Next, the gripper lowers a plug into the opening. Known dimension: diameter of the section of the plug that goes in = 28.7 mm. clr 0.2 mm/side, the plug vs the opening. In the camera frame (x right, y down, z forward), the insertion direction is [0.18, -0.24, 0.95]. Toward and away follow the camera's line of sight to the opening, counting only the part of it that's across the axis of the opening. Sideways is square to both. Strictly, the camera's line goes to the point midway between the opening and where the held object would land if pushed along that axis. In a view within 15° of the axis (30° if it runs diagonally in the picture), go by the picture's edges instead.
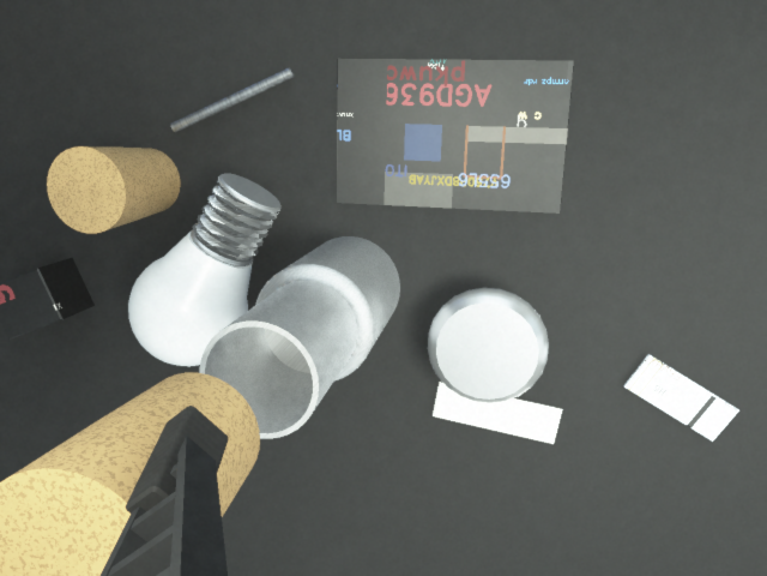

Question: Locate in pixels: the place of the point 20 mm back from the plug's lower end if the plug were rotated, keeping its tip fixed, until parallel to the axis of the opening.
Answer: (149, 482)
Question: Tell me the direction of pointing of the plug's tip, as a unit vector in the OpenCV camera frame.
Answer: [0.17, -0.22, 0.96]
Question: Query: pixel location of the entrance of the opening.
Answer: (258, 381)
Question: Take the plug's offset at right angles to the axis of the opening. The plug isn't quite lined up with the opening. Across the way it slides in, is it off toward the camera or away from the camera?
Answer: toward
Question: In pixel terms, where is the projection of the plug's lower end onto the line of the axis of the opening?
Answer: (201, 439)
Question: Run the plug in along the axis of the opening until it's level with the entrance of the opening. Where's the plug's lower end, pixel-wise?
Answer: (256, 375)
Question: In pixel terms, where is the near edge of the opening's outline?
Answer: (294, 344)
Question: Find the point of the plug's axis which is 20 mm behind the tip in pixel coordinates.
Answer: (150, 481)
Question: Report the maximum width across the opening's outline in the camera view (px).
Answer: 113
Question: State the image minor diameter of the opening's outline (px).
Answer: 100
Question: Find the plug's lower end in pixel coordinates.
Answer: (199, 432)
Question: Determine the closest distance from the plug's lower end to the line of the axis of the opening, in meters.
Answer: 0.0016
